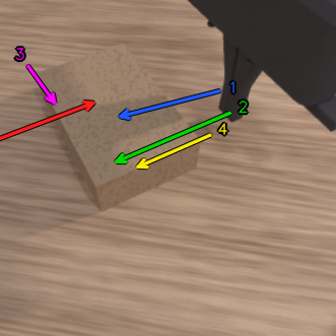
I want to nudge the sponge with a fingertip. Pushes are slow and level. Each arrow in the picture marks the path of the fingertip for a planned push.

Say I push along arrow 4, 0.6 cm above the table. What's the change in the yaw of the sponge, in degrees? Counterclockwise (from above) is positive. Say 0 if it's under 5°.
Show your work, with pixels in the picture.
The push goes from [210, 135] to [138, 166].
In the picture, it goes mostly left.
The center of mass is at [113, 119]. Projected to the push's height, it's at [114, 127].
The push's line passes below the center of mass.
Pushing left, below the center of mass, turns it clockwise.
Answer: -27
